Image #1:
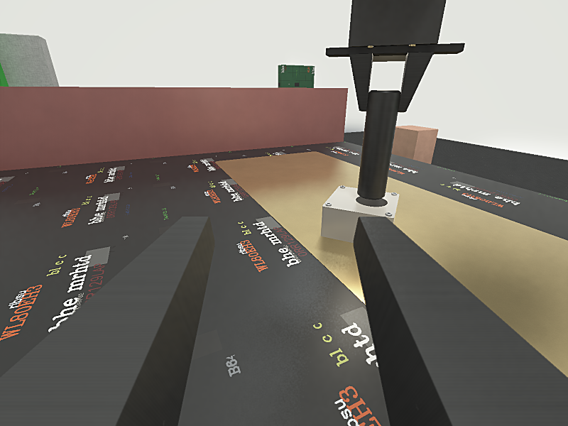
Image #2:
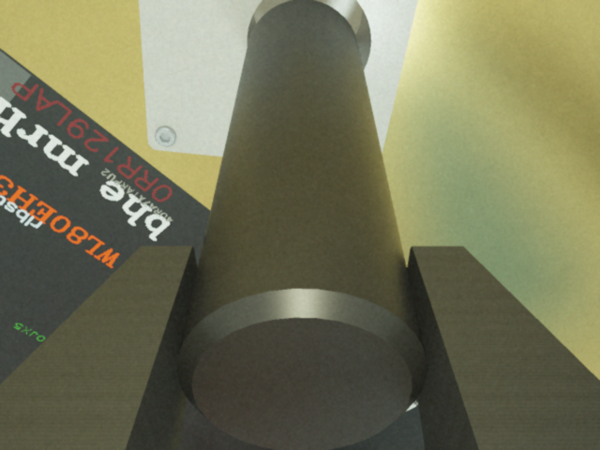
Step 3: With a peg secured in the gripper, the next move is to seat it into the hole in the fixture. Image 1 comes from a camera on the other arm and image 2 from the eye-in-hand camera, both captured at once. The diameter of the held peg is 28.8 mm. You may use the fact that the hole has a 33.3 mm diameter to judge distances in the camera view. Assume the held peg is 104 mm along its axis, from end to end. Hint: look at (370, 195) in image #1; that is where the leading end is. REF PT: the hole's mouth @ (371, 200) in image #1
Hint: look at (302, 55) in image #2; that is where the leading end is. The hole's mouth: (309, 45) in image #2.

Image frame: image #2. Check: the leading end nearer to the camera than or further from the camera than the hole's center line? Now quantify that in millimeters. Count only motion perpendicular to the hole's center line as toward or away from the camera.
0.3 mm further

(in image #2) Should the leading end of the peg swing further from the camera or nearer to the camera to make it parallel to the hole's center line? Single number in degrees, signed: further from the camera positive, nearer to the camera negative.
0

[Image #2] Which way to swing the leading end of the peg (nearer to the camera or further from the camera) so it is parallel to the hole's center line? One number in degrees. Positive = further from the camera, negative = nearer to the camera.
0

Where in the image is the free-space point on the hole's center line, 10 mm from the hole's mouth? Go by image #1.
(372, 192)

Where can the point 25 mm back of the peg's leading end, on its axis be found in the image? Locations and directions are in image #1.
(373, 172)

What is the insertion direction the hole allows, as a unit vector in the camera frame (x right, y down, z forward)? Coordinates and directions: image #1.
[0.00, 0.91, 0.41]

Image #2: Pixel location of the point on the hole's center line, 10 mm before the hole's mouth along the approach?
(309, 59)

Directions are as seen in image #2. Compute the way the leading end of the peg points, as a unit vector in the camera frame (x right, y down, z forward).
[0.00, -0.63, 0.78]

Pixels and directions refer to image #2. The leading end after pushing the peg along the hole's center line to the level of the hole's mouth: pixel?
(302, 46)

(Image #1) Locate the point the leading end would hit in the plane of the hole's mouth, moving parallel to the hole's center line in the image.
(369, 200)
